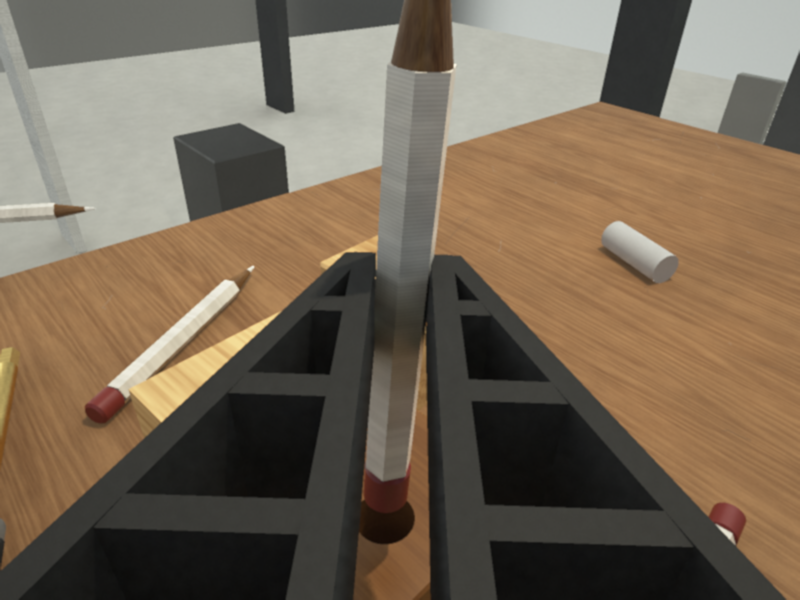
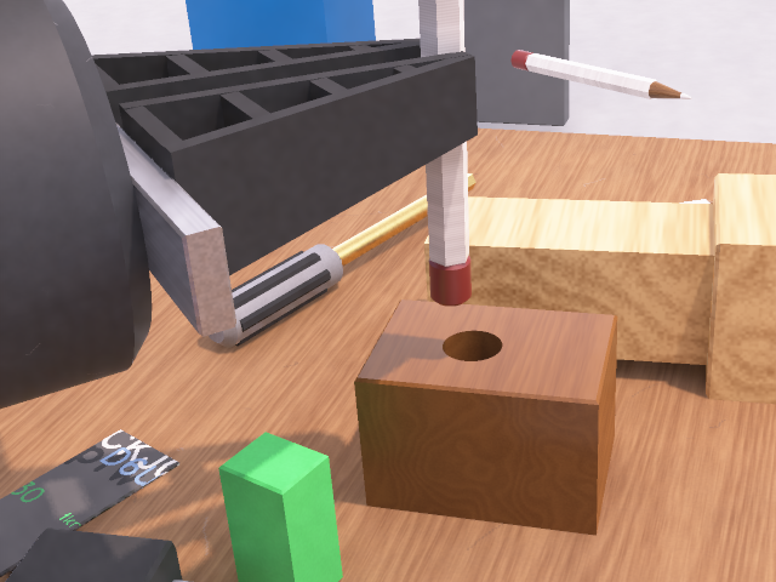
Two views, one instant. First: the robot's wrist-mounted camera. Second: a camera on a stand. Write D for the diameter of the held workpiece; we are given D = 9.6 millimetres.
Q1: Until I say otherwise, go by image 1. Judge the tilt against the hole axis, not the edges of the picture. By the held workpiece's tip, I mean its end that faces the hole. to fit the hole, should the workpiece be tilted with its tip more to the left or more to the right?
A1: right

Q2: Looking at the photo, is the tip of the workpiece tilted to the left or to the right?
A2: To the left.

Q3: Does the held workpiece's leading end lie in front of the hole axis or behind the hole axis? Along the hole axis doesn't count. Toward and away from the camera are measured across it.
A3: In front

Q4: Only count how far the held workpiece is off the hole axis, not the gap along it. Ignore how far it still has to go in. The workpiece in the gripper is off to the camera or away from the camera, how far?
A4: To the camera, 5.3 mm.
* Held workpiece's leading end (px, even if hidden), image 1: [385, 496]
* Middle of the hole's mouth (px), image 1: [384, 517]
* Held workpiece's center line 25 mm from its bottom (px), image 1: [392, 415]
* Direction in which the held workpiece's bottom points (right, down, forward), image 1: [-0.07, 0.81, 0.58]
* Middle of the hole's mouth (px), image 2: [472, 345]
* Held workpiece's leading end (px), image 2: [451, 298]
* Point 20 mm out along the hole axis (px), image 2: [469, 271]
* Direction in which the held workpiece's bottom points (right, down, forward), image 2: [0.06, 0.87, 0.50]
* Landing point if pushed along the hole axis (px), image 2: [453, 352]
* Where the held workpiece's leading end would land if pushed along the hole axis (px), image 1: [384, 536]

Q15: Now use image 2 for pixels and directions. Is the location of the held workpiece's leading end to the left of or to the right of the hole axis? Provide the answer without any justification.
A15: Left

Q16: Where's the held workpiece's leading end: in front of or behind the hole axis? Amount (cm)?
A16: 0.27 cm in front

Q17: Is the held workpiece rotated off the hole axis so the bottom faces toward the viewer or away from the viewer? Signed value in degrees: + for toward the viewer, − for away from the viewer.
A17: -2
